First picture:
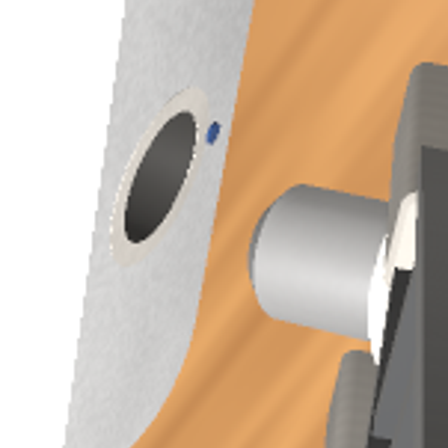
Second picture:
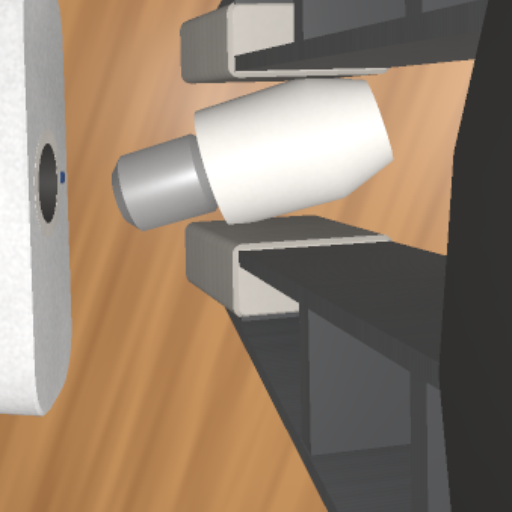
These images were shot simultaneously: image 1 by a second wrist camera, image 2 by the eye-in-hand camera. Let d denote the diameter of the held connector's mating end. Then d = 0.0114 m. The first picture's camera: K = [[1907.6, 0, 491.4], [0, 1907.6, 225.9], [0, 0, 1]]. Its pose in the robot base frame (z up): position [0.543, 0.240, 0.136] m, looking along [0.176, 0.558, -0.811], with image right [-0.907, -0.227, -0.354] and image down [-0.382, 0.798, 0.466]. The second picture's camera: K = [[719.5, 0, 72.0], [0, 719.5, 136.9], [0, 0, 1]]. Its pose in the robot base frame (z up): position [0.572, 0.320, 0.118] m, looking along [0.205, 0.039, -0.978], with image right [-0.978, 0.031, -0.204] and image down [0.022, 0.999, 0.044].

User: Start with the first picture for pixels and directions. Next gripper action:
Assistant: Swing the held connector's back end 9° down in the image and 15° away from the camera, pivoting on its tip. Move the held connector 2 mm up in the image and 1 mm toward the camera. Then guide it straight in.
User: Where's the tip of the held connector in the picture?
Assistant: (274, 247)
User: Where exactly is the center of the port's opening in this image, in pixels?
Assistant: (161, 177)
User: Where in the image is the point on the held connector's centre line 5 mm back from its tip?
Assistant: (326, 259)
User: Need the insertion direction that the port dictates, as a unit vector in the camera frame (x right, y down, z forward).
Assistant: [-0.91, -0.38, 0.18]
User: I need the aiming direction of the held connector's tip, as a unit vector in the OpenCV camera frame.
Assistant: [-0.89, -0.19, 0.41]
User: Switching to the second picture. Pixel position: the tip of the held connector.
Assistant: (122, 196)
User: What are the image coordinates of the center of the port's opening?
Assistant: (48, 183)
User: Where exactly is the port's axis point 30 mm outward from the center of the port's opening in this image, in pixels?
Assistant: (255, 181)
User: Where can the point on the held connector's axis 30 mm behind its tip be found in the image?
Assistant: (330, 134)
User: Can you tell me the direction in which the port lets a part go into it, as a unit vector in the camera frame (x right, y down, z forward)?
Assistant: [-0.98, 0.02, 0.21]
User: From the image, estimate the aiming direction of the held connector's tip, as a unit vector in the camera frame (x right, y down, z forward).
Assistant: [-0.90, 0.30, 0.31]
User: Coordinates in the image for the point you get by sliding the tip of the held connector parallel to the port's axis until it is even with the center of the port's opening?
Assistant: (48, 196)
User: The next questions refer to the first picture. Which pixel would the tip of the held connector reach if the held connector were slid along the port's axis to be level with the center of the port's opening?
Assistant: (157, 197)
